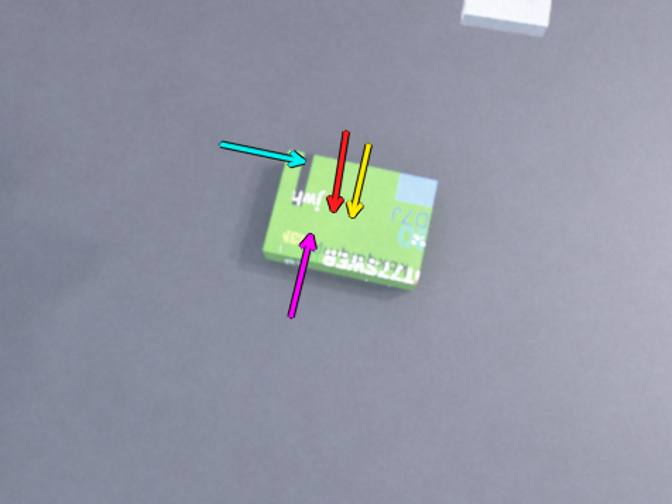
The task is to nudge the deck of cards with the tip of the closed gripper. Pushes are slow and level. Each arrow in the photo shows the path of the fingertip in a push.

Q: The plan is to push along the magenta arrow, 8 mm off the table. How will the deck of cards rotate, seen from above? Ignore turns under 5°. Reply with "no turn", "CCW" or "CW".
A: CW
